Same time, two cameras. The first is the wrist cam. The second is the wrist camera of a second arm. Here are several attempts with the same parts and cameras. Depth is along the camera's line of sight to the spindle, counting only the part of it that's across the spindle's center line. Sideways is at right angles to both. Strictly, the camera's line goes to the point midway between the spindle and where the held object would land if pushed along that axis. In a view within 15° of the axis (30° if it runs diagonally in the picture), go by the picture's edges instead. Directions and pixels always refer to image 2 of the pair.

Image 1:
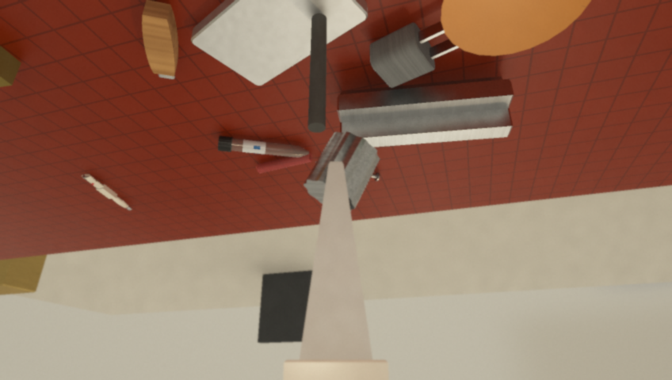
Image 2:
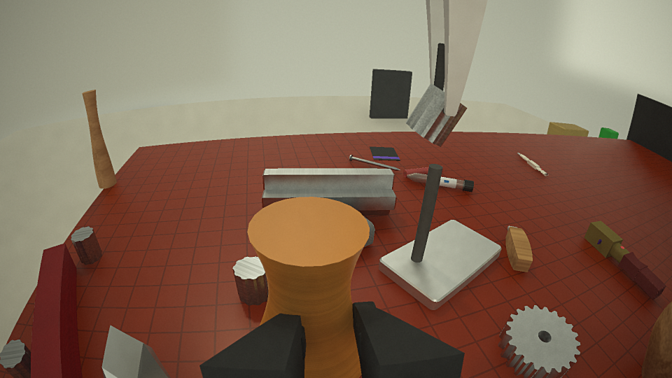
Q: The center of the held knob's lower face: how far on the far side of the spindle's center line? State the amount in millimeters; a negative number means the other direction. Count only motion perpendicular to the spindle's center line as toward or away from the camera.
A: -23.2
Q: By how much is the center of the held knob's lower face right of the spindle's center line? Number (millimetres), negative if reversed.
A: -7.7
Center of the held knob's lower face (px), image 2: [423, 134]

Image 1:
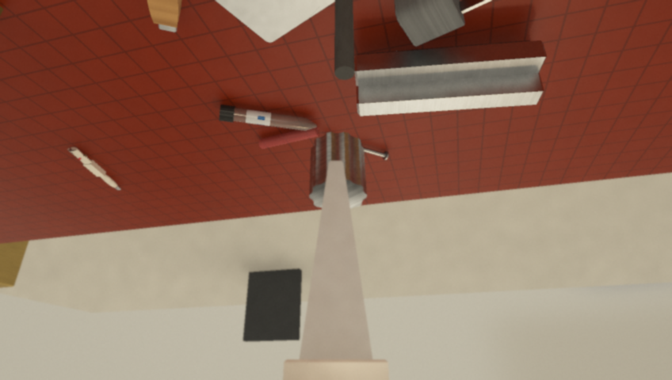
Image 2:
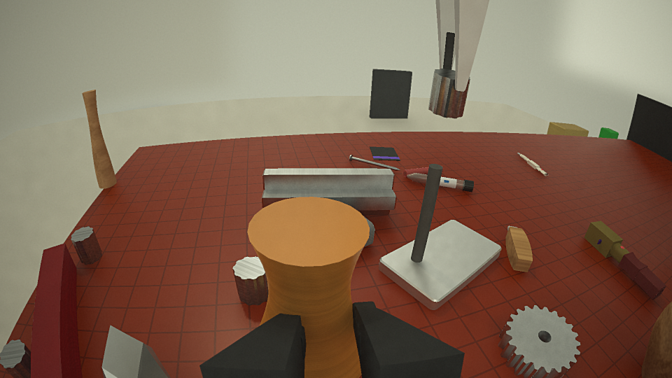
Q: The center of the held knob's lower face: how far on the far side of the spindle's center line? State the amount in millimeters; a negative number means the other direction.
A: 6.8
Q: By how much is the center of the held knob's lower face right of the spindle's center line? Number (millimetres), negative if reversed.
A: 0.3
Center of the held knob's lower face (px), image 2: [445, 110]

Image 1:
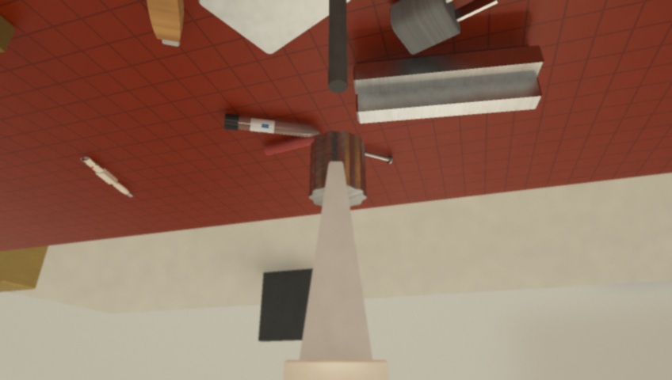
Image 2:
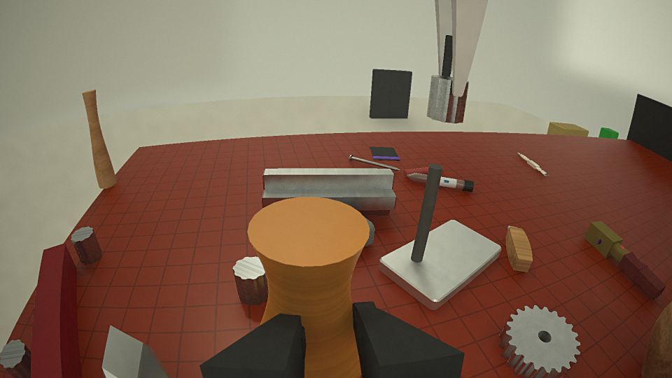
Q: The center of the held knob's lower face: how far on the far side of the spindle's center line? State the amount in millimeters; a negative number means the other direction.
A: -1.3
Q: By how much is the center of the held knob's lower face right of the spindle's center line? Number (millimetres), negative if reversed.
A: 0.5
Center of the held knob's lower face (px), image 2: [444, 118]

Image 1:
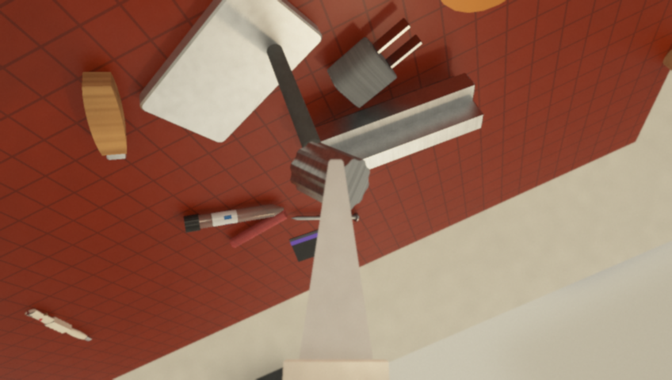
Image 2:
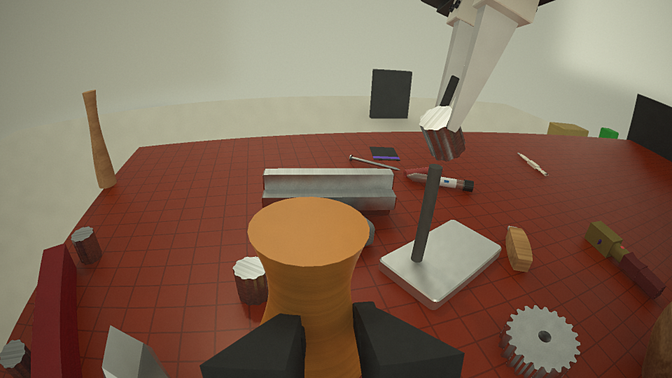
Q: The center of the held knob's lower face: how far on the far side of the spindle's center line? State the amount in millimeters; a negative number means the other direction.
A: -1.5
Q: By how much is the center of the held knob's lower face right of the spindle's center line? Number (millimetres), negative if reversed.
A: 4.4
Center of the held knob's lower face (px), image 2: [448, 148]

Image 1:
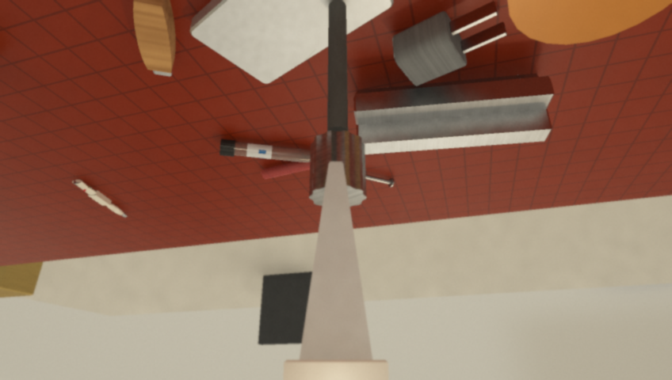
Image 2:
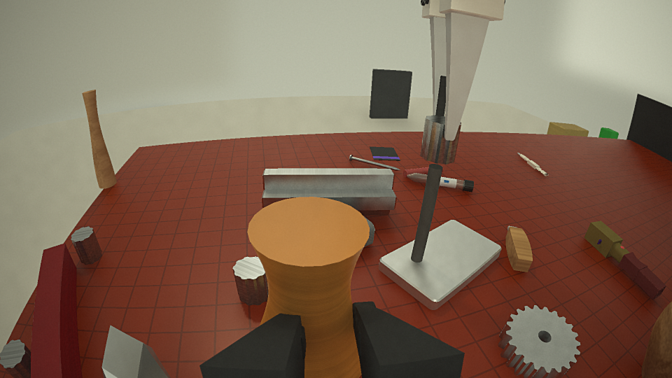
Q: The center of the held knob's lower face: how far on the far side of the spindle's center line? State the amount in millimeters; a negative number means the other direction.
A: 0.0
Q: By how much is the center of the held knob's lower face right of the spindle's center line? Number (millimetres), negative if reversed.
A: 0.0
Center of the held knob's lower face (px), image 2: [437, 157]

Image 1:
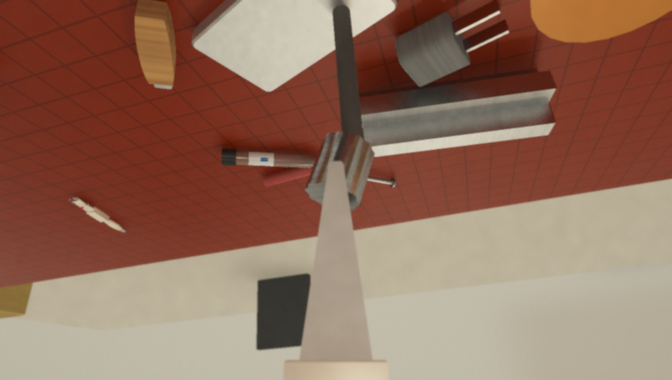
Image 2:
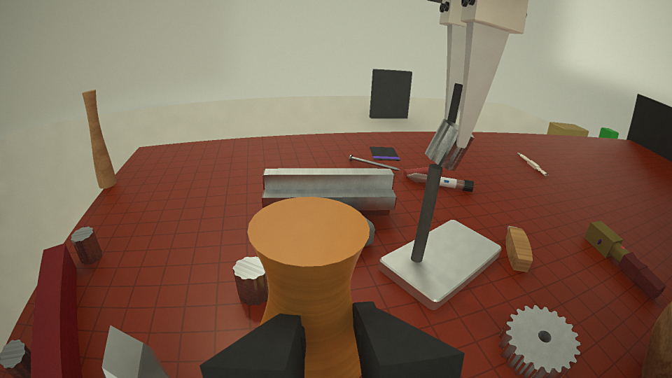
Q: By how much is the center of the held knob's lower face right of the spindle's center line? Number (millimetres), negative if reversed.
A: 1.6
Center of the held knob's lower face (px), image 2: [440, 160]
